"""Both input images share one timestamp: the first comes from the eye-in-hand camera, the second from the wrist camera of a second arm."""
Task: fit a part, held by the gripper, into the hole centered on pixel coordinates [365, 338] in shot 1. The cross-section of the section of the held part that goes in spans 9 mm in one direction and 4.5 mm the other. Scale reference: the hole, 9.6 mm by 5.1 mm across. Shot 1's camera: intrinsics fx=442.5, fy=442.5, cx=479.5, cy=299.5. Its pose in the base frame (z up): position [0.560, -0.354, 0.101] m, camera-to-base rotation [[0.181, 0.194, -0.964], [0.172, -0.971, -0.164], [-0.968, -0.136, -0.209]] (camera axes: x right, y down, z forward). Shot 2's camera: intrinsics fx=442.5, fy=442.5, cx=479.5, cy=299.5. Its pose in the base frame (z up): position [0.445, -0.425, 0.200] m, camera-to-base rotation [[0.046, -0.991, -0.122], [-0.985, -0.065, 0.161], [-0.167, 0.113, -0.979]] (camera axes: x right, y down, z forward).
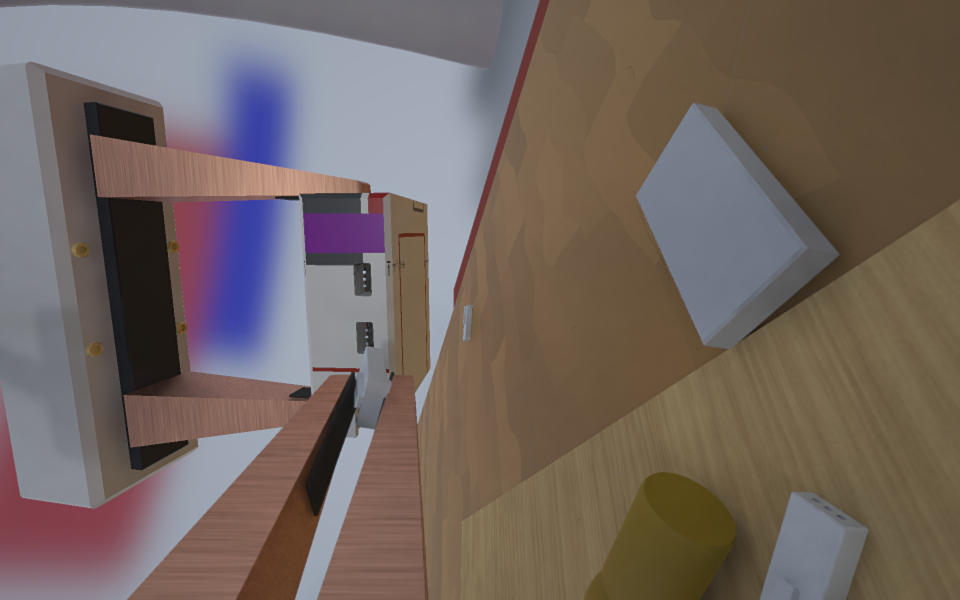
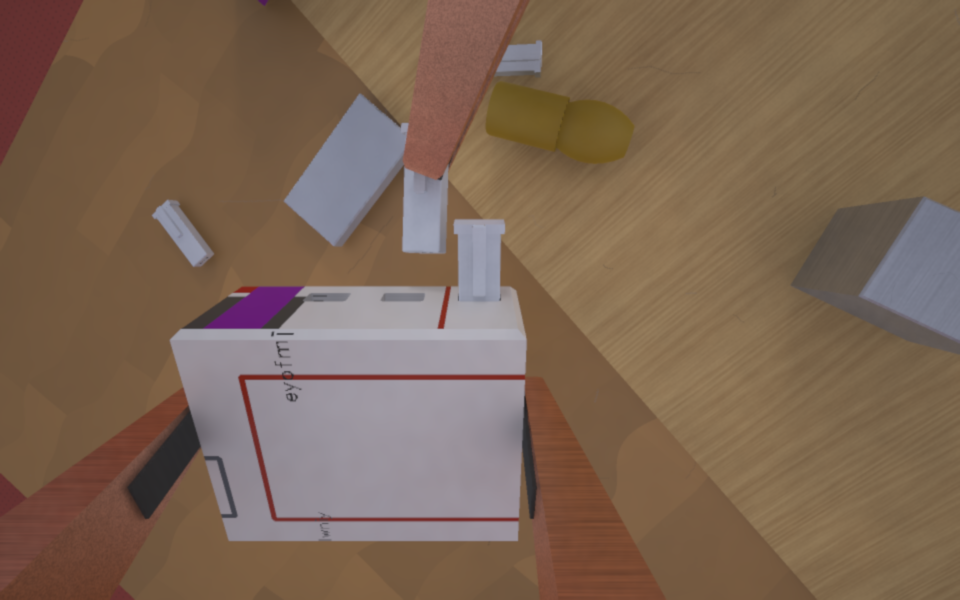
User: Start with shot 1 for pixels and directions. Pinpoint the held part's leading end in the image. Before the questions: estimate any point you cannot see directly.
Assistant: x=370, y=362

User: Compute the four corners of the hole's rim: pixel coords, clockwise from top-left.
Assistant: x=355, y=321, x=373, y=322, x=374, y=354, x=357, y=354

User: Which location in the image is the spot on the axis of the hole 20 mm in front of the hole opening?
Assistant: x=337, y=357

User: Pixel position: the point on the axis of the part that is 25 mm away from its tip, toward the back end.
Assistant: x=373, y=399

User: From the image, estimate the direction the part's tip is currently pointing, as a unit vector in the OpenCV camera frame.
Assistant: [-0.26, -0.18, 0.95]

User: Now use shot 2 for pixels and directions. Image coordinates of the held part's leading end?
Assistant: x=424, y=252

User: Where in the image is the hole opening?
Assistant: x=403, y=297

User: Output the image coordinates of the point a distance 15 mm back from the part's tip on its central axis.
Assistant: x=426, y=185

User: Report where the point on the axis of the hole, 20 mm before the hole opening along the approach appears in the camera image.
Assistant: x=397, y=207

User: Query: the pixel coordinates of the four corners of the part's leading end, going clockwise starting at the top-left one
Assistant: x=401, y=251, x=439, y=252, x=446, y=253, x=410, y=253

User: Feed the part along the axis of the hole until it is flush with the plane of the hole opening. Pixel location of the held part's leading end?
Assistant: x=426, y=290

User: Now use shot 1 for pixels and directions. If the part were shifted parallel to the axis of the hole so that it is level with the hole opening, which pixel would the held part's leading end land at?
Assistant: x=380, y=353

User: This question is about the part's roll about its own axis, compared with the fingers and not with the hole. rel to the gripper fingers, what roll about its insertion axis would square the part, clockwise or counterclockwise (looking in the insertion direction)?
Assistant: counterclockwise

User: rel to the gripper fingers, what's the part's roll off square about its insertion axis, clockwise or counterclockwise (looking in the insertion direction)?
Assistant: clockwise

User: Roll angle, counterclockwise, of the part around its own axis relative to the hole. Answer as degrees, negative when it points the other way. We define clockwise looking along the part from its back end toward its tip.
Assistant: -17

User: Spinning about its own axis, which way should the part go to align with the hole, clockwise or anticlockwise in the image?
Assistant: It should go anticlockwise.

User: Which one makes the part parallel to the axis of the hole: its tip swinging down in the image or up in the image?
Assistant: Down

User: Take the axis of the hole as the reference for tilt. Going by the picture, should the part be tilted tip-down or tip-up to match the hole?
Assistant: tip-down

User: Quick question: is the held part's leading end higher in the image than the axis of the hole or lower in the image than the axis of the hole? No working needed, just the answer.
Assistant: Lower
